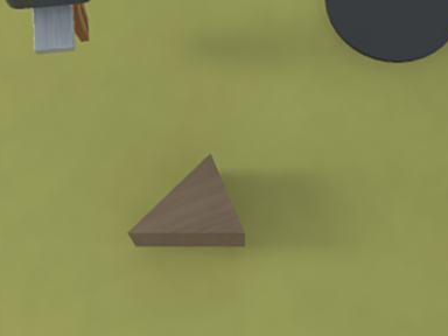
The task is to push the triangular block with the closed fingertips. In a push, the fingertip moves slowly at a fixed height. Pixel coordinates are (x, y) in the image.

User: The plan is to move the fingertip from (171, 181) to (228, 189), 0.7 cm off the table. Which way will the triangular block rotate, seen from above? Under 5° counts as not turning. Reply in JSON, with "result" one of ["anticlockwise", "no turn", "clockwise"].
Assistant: {"result": "clockwise"}

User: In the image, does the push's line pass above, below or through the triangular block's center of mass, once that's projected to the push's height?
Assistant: Above it

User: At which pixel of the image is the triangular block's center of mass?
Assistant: (196, 214)

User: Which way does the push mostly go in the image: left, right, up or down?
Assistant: right
